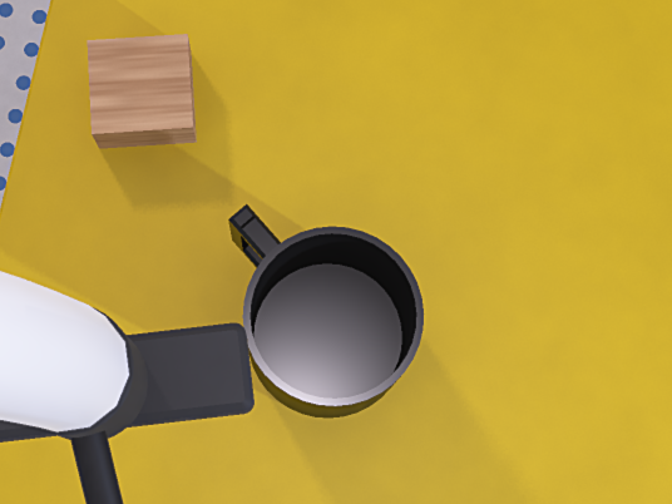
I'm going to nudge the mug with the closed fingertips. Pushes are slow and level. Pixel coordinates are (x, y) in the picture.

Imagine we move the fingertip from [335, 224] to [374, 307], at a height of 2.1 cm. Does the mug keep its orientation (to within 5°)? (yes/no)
no
